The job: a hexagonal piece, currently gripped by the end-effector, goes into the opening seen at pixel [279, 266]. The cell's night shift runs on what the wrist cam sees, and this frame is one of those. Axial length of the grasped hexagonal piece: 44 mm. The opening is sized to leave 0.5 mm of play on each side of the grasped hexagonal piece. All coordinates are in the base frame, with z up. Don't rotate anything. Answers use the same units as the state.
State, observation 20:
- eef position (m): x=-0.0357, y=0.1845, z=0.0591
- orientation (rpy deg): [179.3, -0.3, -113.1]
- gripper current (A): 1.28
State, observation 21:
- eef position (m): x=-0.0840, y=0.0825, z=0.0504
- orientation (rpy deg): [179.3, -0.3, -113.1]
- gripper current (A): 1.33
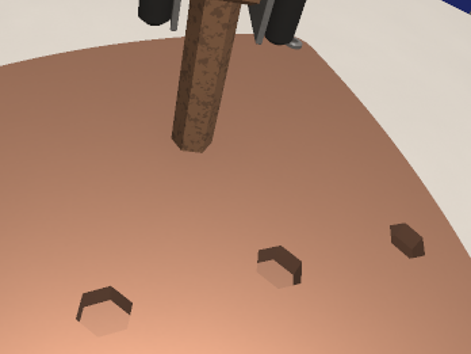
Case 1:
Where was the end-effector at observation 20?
x=-0.0357, y=0.1845, z=0.0591

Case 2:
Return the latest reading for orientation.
[179.3, -0.3, -113.1]

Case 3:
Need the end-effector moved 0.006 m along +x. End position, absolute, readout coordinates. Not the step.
x=-0.0780, y=0.0825, z=0.0504
